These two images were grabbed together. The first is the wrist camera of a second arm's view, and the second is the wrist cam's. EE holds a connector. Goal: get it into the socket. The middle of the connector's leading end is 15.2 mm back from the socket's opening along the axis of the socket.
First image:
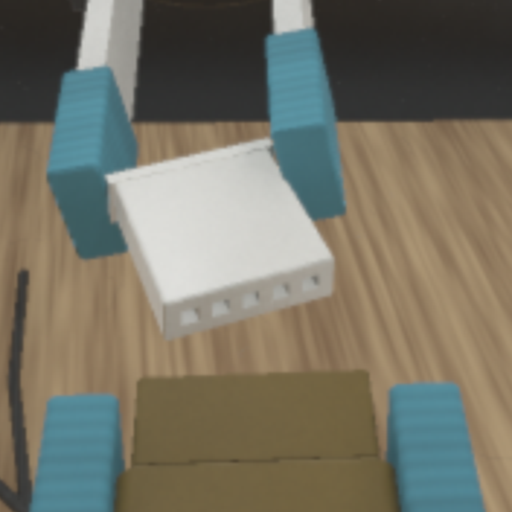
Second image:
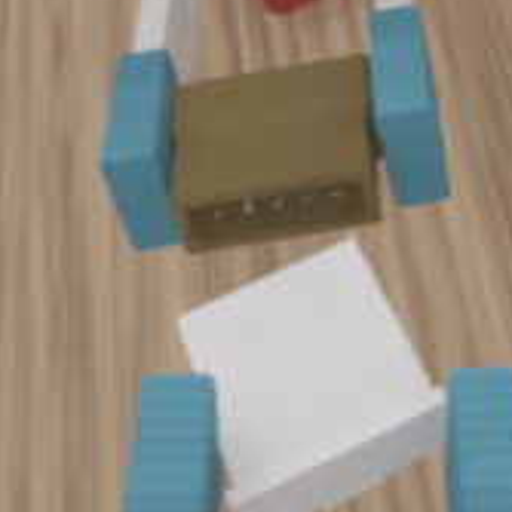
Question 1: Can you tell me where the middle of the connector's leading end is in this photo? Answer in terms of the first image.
(251, 299)
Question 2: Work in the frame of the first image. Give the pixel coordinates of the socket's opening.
(254, 404)
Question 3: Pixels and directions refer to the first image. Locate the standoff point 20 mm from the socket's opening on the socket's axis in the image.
(250, 283)
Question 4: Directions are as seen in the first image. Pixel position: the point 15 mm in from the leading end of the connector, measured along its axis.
(215, 227)
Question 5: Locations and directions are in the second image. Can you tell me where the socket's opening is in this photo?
(277, 212)
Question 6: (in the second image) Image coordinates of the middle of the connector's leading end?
(272, 293)
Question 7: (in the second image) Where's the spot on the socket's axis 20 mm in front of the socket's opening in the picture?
(274, 334)
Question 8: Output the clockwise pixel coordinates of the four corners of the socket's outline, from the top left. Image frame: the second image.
(183, 209), (359, 179), (369, 216), (196, 244)
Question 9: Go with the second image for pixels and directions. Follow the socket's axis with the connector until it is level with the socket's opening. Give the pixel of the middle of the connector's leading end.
(274, 203)
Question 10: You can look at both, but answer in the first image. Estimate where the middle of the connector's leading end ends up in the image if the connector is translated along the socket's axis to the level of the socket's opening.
(253, 393)
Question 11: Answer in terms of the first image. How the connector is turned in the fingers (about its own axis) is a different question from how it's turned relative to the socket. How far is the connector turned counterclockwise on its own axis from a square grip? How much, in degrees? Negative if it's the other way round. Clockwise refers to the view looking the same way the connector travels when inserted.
13
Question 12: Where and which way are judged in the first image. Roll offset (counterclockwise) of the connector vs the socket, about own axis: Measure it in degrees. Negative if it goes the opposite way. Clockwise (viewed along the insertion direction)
1
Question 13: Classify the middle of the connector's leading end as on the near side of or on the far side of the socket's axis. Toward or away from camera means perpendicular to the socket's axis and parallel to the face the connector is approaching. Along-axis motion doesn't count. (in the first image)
Near side
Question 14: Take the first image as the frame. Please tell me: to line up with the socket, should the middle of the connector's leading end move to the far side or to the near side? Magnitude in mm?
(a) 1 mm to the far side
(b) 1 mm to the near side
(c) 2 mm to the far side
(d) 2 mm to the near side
c
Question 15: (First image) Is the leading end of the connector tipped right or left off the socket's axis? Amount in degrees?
Right, 19°
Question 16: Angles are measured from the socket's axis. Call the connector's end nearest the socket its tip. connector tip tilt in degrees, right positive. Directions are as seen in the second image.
-19
